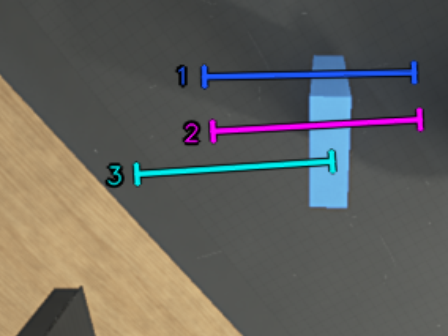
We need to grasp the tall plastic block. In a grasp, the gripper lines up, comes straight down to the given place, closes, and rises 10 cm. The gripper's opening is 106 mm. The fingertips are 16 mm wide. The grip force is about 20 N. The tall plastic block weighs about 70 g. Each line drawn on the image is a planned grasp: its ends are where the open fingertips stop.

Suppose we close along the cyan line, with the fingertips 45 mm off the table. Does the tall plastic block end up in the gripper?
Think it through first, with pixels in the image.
Open fingertips: (137, 174) and (332, 161)
Way in: a finger hits the tall plastic block at (334, 206).
Answer: No
